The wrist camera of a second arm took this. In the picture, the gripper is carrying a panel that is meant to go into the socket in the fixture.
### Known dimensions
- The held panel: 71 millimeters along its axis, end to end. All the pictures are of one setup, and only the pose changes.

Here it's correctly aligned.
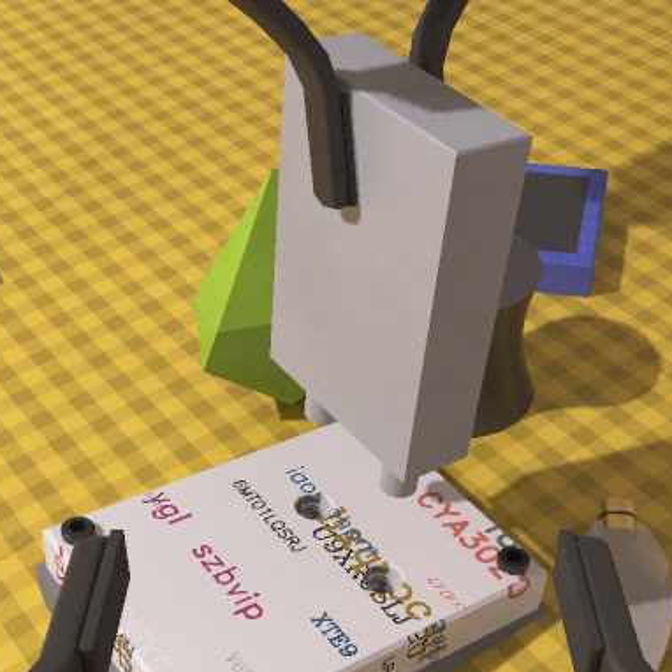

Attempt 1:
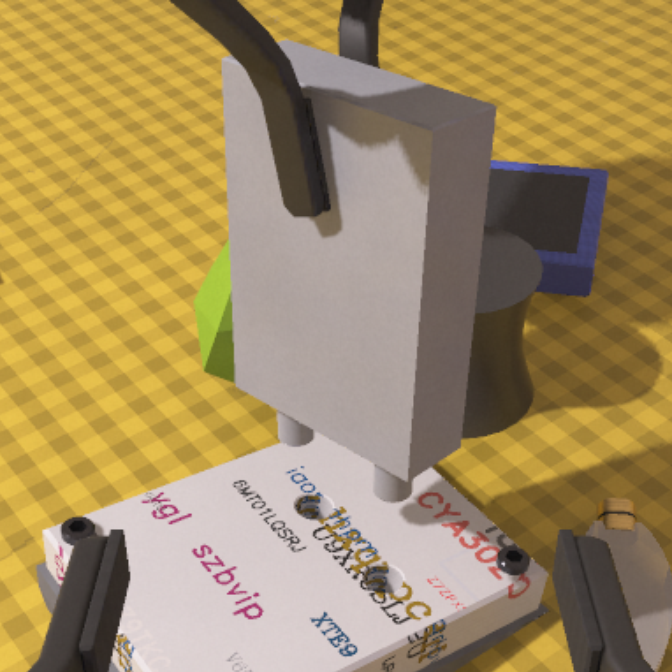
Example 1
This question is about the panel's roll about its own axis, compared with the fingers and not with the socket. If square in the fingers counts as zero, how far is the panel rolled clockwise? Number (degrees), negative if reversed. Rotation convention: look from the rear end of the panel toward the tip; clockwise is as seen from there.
+12
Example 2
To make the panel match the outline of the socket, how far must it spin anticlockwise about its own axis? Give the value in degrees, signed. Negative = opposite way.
-11
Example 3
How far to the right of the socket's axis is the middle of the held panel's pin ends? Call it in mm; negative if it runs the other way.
-3
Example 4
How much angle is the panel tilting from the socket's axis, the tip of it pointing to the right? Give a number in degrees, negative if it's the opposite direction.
+4
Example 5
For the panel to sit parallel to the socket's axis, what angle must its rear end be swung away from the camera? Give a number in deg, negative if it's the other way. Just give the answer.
-4
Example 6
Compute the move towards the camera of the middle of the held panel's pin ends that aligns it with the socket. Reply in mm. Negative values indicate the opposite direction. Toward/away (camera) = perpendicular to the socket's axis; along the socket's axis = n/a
-6
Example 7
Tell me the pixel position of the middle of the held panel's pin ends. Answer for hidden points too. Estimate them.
(342, 464)
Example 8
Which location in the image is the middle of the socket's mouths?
(347, 540)

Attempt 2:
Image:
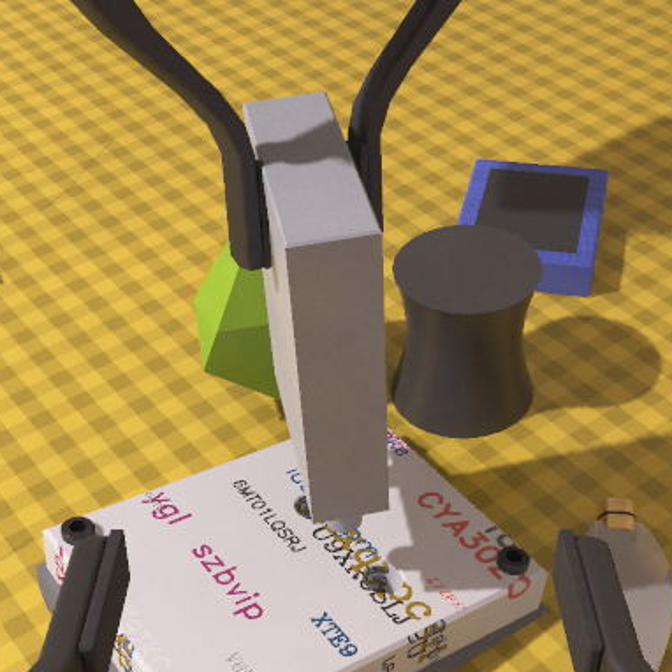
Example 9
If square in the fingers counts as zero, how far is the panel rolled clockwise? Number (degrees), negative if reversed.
+24
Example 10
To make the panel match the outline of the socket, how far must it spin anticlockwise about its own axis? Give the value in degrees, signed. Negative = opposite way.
+24
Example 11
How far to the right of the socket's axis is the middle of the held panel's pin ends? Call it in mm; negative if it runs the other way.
-5
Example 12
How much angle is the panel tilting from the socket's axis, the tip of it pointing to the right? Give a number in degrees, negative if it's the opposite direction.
+7
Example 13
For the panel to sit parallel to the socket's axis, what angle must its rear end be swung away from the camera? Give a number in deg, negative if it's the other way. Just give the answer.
+6
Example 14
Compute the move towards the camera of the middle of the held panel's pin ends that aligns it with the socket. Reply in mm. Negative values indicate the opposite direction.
+5
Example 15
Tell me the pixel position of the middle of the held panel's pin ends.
(331, 477)
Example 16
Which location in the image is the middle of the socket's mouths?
(347, 540)

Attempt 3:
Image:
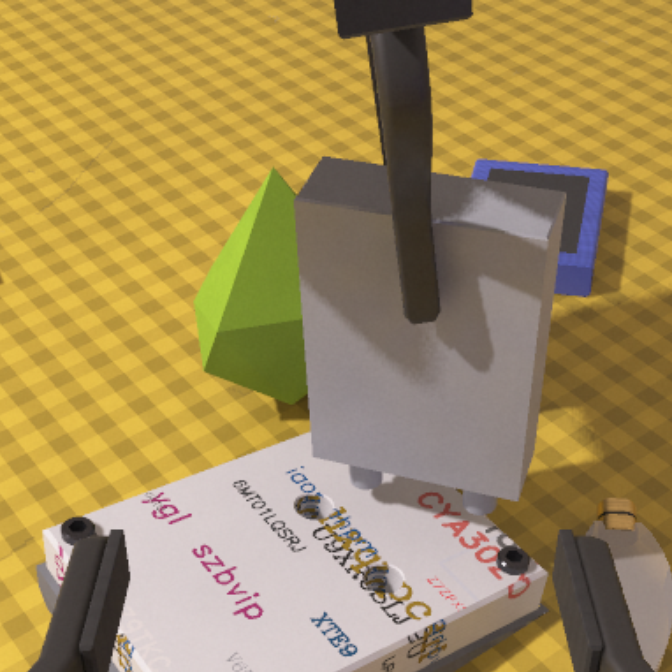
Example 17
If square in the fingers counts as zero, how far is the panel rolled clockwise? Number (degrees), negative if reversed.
+21
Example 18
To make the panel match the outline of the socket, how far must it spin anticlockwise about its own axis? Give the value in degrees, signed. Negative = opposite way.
-36
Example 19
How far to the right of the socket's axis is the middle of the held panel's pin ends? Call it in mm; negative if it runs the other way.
+14
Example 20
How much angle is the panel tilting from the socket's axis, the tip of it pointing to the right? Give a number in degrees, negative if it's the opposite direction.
+6
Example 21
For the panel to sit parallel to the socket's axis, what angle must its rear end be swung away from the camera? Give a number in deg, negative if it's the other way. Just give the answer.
+6
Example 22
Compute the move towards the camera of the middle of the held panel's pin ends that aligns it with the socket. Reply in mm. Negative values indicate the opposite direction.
+12
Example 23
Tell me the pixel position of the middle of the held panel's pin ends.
(422, 492)
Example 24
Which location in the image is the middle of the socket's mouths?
(347, 540)

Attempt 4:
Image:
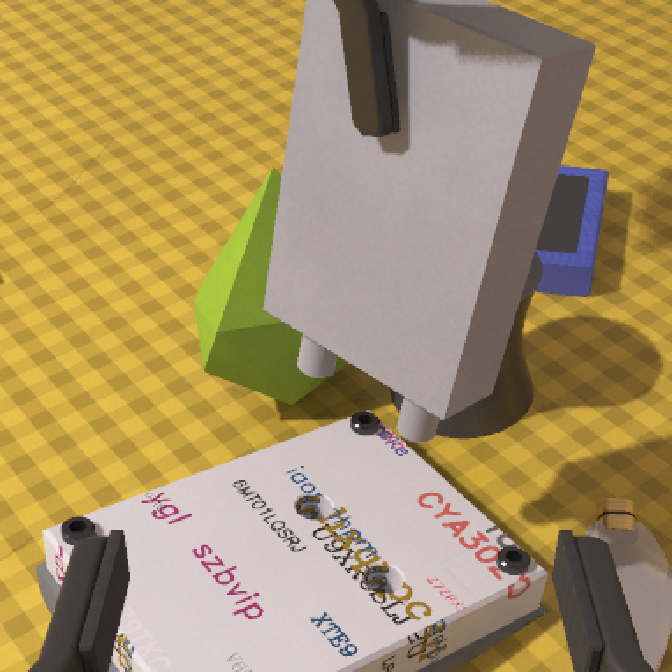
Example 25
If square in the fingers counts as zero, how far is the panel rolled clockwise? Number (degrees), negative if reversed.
0
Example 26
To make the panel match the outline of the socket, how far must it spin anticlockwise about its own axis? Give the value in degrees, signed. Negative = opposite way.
-13
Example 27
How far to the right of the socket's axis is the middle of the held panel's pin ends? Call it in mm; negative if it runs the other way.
0
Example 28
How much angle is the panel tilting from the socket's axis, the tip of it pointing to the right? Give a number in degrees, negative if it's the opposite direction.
-4
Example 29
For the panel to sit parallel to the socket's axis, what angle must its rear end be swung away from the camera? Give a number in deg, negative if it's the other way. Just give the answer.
-4
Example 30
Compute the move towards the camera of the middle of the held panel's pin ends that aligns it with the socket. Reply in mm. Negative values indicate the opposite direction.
0
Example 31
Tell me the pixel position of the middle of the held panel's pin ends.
(364, 400)
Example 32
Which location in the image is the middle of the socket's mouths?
(347, 540)

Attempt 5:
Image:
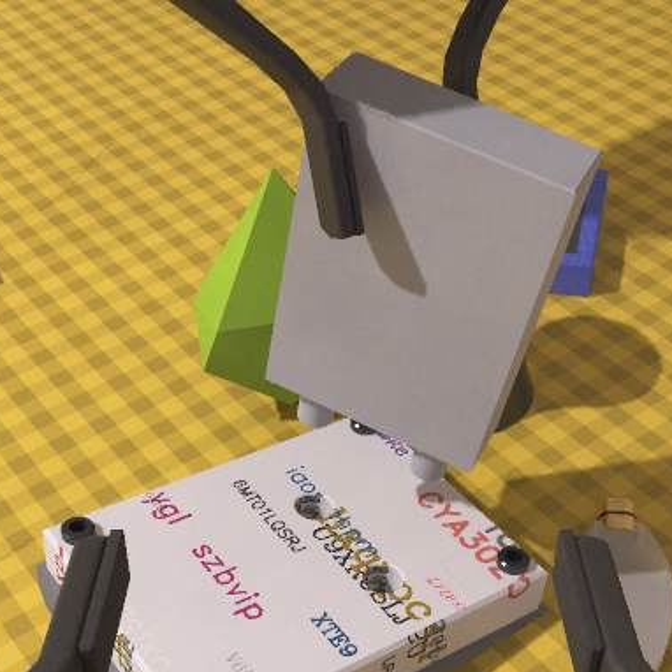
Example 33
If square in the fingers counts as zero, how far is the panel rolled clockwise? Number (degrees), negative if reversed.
-30
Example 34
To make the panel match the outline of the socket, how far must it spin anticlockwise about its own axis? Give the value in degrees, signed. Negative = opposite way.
-30
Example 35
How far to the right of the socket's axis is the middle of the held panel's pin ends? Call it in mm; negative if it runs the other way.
+2
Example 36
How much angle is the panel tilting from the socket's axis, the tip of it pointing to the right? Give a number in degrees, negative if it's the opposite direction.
-6
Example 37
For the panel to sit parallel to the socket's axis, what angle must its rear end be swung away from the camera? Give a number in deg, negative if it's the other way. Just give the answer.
+6
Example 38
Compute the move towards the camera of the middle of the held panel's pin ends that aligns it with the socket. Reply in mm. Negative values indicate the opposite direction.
+5
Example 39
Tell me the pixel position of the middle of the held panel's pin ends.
(370, 443)
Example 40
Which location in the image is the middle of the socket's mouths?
(347, 540)

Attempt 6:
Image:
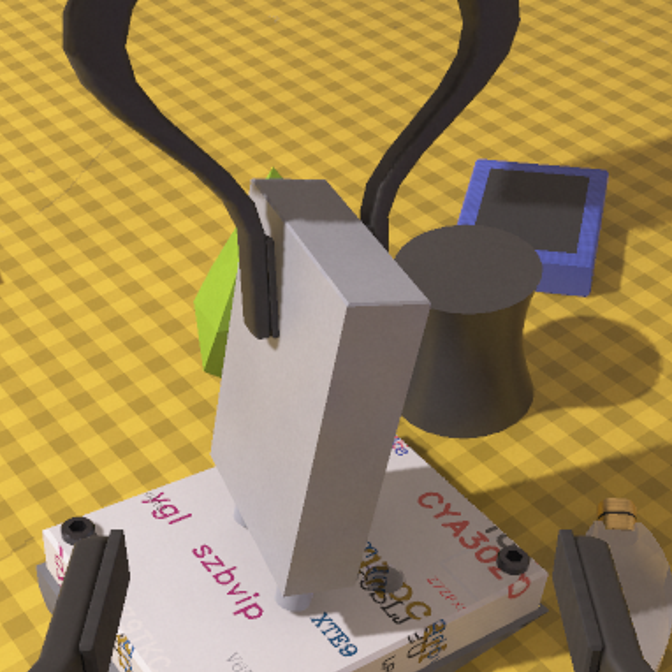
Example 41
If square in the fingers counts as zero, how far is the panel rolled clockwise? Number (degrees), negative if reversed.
0
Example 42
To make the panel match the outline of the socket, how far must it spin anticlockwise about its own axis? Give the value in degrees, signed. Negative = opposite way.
+13
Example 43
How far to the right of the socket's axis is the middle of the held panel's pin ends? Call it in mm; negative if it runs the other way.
-16
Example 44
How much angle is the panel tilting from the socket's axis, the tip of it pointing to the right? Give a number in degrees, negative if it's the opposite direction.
-6
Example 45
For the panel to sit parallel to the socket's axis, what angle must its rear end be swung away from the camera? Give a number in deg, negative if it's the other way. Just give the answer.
-4
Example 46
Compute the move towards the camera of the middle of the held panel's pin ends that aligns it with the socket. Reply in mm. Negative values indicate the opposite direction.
-8
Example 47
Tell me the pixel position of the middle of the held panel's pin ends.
(270, 558)
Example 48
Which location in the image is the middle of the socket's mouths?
(347, 540)

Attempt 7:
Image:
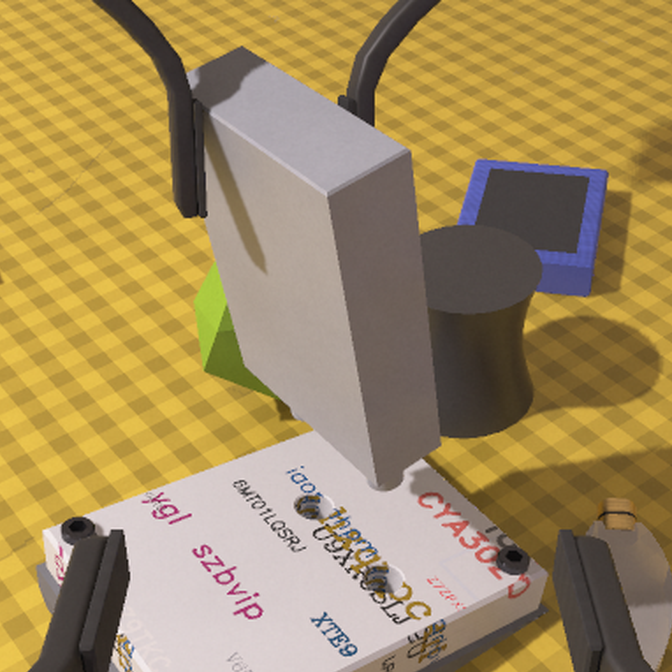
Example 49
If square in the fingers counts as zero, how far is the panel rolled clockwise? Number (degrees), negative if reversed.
-23
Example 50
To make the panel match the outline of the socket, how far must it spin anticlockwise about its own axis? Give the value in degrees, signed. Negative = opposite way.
-1
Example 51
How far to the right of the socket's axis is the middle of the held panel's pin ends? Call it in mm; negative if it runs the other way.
-3
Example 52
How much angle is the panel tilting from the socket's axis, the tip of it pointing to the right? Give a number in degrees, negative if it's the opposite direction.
+12
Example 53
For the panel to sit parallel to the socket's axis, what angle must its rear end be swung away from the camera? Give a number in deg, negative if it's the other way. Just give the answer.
+9
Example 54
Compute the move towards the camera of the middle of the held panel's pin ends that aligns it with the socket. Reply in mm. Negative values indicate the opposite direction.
+1
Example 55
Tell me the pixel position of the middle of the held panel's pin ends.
(346, 443)
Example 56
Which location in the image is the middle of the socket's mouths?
(347, 540)
